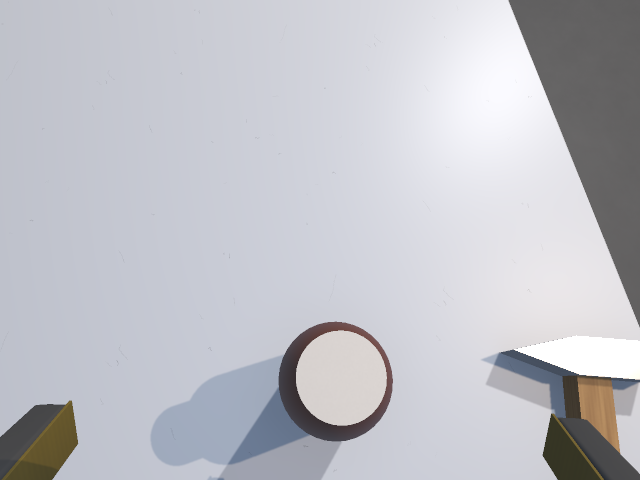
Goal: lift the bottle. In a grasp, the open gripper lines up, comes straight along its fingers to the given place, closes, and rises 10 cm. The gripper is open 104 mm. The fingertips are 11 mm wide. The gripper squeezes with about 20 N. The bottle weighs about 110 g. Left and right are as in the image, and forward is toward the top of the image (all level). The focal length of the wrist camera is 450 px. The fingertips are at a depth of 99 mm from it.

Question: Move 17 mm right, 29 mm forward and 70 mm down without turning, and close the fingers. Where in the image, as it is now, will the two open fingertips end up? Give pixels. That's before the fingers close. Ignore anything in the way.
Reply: (223, 329) and (489, 336)

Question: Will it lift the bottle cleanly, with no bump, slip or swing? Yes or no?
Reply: Yes
